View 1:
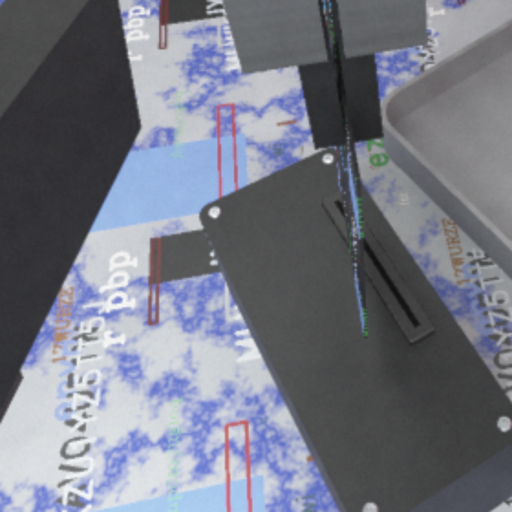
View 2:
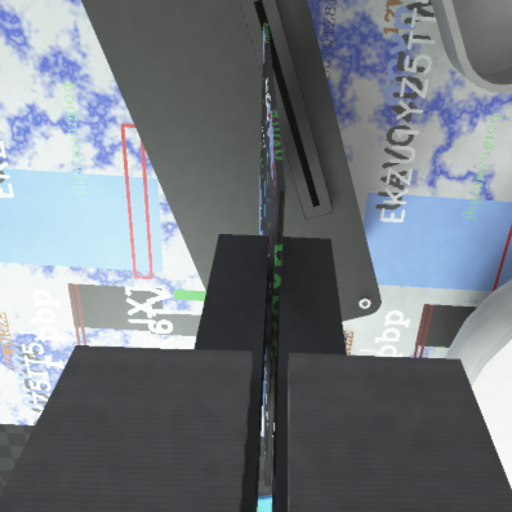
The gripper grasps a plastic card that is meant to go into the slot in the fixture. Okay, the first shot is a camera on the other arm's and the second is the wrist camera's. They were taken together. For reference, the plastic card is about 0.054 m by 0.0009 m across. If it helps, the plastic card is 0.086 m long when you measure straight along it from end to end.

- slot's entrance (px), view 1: (374,259)
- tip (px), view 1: (352,255)
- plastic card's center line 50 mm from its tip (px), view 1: (346,166)
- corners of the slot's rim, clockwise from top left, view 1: (334,202), (339,199), (420,324), (414,327)
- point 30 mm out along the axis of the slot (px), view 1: (366,206)
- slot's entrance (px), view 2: (289,112)
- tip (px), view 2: (262,137)
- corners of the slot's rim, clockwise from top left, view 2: (253,3), (262,0), (320,204), (313,206)
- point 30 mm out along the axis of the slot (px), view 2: (289,146)
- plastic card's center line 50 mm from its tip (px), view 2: (267,236)
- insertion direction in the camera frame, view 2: [-0.01, -0.53, 0.84]
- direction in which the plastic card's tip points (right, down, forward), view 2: [-0.06, -0.61, 0.79]
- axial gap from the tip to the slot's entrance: 11 mm
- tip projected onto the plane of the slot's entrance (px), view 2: (264,125)
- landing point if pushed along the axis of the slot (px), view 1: (355,274)

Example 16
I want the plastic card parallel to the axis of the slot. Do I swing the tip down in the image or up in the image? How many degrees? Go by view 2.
down, 5 degrees

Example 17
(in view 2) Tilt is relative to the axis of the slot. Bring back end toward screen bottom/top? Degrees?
Toward screen top, 5°

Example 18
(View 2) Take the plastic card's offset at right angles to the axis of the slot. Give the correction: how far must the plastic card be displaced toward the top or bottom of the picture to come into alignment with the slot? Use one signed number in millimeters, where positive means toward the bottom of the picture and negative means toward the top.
-3 mm

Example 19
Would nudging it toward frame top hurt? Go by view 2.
No

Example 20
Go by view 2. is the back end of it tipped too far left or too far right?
right

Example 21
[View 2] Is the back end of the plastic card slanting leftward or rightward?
It slants rightward.

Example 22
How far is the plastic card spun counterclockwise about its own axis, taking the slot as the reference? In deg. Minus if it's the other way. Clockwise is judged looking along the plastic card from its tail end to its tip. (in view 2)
-19

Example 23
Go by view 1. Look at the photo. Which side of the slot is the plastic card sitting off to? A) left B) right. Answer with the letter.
A
